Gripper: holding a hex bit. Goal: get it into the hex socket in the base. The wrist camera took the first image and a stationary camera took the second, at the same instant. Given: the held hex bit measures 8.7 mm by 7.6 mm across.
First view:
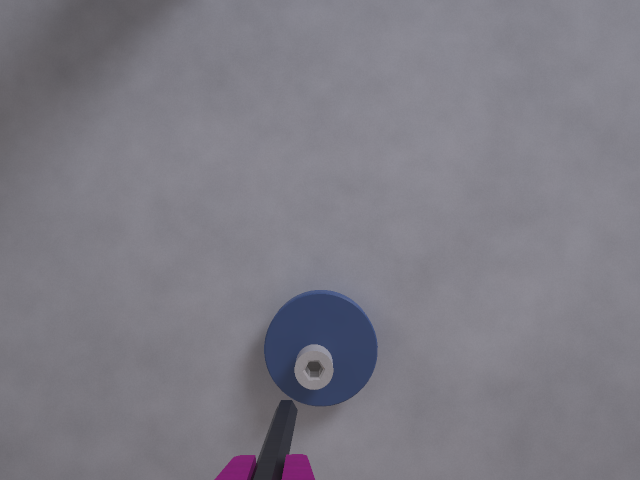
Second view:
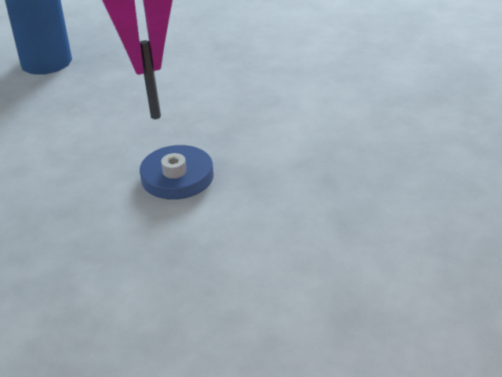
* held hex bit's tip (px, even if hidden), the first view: (286, 409)
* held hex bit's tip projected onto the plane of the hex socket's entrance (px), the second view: (162, 162)
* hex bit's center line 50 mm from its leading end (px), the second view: (146, 60)
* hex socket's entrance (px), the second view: (173, 160)

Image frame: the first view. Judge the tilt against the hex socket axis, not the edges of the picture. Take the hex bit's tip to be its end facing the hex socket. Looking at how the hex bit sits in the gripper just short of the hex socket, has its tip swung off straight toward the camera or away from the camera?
Its tip has swung 5° away from the camera.

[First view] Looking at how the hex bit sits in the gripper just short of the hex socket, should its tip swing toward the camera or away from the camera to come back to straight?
Its tip should swing 5° toward the camera.
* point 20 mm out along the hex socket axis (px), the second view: (170, 140)
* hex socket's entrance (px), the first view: (313, 370)
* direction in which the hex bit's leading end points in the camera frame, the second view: [0.08, 0.83, 0.55]
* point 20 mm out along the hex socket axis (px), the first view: (312, 385)
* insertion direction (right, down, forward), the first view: [0.00, 0.01, 1.00]
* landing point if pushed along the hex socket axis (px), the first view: (295, 368)
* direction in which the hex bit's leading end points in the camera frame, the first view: [0.01, 0.11, 0.99]
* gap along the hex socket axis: 45 mm
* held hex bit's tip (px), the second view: (156, 117)
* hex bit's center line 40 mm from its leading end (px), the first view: (271, 464)

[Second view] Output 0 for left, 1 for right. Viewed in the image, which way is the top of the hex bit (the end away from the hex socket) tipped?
0

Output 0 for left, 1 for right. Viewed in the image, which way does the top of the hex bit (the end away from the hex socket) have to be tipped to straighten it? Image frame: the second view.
1
